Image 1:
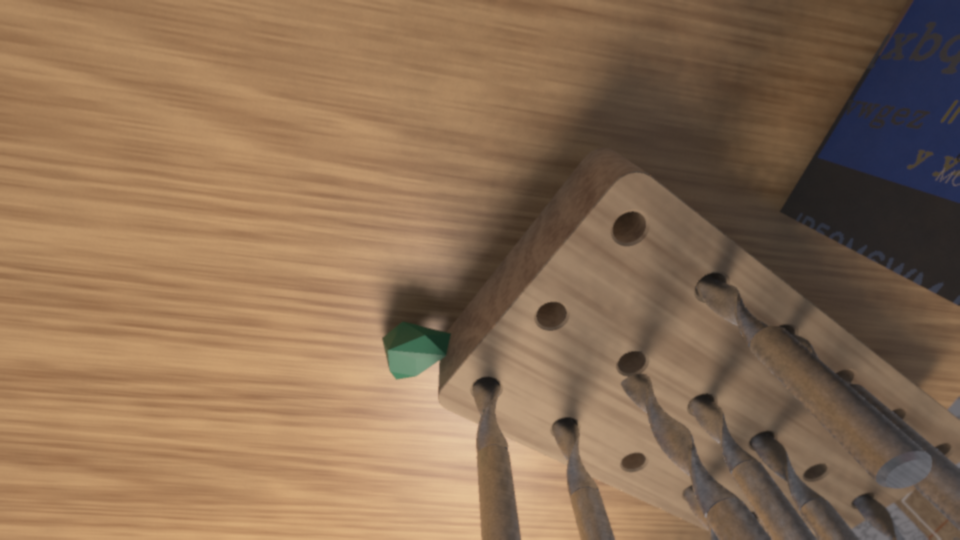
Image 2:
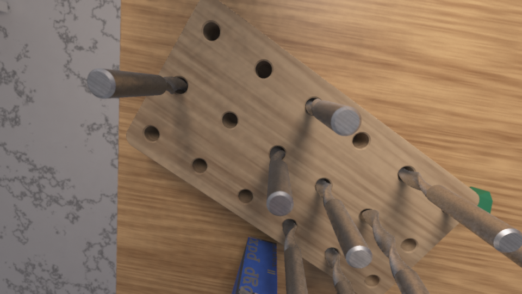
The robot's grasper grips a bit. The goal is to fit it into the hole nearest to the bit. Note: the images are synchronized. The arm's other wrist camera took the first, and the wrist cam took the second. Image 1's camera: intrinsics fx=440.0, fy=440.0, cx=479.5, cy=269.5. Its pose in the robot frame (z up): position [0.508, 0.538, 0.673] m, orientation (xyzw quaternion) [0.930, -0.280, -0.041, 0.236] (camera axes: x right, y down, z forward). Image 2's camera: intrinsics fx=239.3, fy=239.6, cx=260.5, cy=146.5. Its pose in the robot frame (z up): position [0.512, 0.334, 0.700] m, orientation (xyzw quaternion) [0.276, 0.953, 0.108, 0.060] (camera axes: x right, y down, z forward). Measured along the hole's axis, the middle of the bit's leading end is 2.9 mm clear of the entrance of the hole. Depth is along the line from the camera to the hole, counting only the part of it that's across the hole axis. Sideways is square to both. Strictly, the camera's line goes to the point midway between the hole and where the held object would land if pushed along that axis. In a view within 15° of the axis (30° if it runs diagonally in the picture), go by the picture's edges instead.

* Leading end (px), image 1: [634, 379]
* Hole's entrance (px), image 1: [632, 363]
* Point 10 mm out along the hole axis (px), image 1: [644, 385]
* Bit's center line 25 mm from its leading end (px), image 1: [674, 437]
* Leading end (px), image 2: [369, 212]
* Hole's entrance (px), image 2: [367, 216]
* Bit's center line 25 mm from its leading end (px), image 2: [385, 240]
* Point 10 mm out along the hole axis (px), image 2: [373, 225]
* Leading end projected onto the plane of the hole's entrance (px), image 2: [368, 210]
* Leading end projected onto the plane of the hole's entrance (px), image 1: [630, 373]
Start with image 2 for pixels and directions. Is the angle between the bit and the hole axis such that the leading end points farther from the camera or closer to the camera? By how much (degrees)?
0.8° closer
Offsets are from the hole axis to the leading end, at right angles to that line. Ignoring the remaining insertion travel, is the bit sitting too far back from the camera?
No.
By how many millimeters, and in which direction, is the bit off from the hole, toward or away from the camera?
3.3 mm toward the camera
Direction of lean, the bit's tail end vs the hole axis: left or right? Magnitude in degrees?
5.1° left
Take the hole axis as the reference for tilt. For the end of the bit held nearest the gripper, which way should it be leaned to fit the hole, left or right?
right
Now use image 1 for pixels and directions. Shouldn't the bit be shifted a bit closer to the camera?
Yes
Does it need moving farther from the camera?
No.
